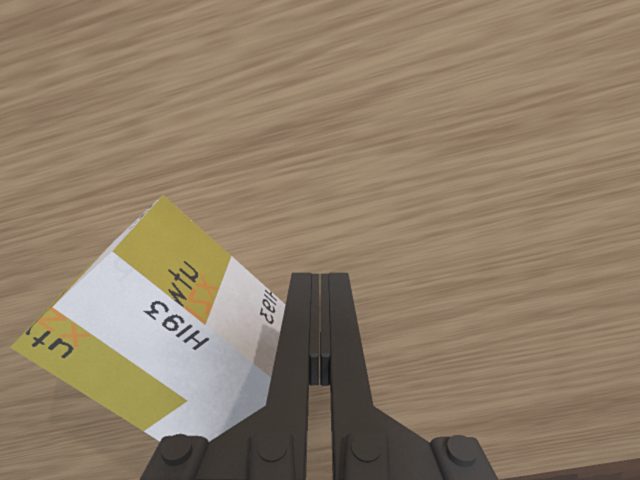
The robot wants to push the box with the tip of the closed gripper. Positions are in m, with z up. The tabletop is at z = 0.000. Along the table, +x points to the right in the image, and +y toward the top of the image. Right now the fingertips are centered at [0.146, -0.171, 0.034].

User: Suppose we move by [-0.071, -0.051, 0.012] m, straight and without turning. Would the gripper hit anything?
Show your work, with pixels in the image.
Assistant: Path of the gripper's tip: [320, 286] to [95, 439]
Height above the table: 0.034 m to 0.046 m
After 0.024 m, a finger hits the box at [228, 346].
Answer: Yes
